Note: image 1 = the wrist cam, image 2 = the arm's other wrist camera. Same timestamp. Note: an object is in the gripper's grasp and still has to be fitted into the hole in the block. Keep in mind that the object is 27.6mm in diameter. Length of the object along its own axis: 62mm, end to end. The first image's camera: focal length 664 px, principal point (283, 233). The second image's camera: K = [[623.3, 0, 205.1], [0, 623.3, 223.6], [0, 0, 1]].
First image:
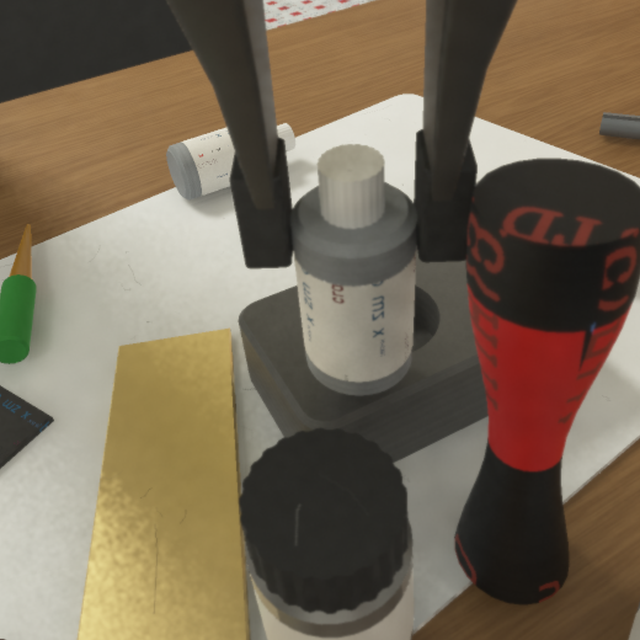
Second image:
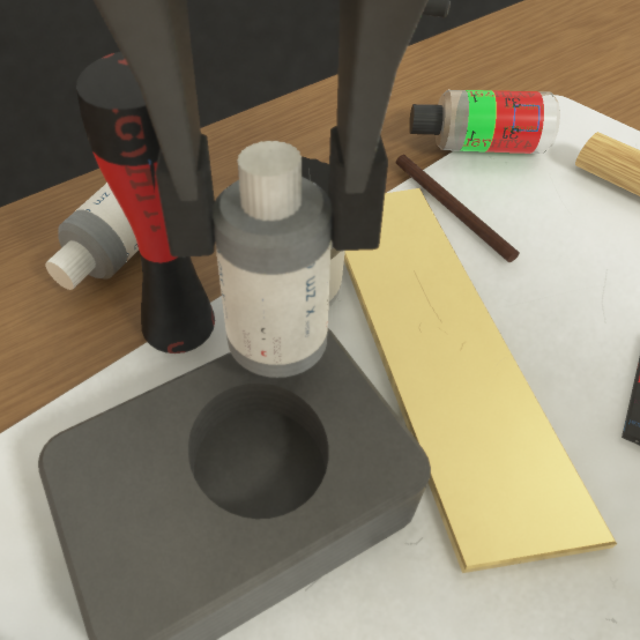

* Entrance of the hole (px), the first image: (377, 315)
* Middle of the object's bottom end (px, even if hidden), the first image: (358, 356)
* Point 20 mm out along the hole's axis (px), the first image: (375, 262)
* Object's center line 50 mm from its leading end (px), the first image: (352, 207)
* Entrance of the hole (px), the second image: (257, 445)
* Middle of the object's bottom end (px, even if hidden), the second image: (276, 340)
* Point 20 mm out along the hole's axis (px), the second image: (255, 408)
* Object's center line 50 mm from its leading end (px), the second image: (271, 200)
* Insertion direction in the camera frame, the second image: [0.08, 0.70, 0.71]
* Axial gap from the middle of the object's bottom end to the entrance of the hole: 9.3 mm
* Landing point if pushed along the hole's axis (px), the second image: (276, 358)
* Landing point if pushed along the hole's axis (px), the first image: (360, 381)

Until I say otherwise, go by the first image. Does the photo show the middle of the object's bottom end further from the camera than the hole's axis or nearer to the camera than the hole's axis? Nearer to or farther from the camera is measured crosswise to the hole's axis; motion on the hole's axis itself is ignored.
Nearer

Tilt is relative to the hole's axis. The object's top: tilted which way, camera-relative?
Toward the camera.

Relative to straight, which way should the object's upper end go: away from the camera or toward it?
Its upper end should go away from the camera.

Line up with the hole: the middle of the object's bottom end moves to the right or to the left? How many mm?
Right, 5.9 mm
